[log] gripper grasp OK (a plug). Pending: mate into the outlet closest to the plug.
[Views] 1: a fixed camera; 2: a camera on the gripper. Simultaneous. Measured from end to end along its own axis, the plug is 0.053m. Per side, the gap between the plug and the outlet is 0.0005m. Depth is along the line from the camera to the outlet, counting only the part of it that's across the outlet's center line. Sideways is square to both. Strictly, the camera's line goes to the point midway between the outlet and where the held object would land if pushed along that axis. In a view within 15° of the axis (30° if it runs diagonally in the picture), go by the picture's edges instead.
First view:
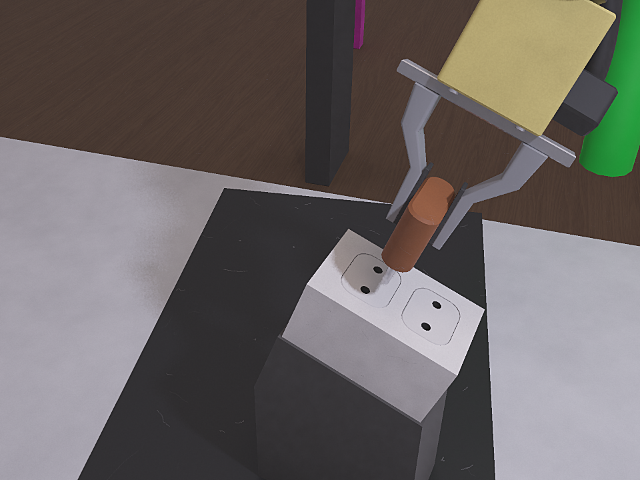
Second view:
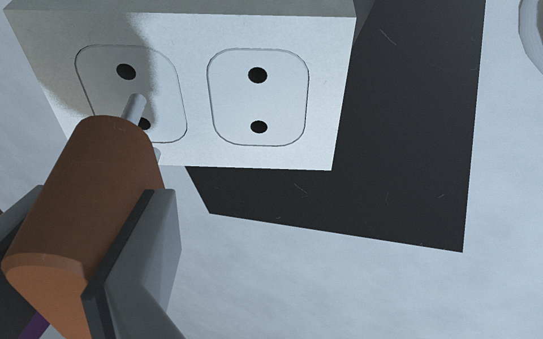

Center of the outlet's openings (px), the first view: (371, 279)
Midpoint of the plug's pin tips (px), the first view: (390, 271)
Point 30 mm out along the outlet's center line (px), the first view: (393, 241)
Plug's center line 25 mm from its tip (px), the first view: (410, 238)
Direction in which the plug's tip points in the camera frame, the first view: [-0.32, 0.68, 0.66]
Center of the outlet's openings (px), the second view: (134, 99)
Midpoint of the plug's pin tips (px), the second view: (146, 126)
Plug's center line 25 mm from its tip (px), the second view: (120, 197)
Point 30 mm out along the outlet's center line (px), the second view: (102, 174)
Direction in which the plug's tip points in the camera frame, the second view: [0.04, -0.74, 0.68]
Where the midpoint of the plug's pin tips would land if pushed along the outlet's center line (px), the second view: (156, 99)
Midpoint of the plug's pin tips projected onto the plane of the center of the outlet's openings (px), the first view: (382, 286)
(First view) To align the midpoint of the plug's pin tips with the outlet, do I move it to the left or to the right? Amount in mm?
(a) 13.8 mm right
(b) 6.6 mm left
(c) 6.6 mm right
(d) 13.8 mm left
b
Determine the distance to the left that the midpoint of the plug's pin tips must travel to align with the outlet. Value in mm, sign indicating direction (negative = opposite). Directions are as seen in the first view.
+6.6
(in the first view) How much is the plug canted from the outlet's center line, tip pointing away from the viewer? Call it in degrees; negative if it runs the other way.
0
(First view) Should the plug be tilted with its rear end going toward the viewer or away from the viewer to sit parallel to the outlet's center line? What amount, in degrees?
0 degrees
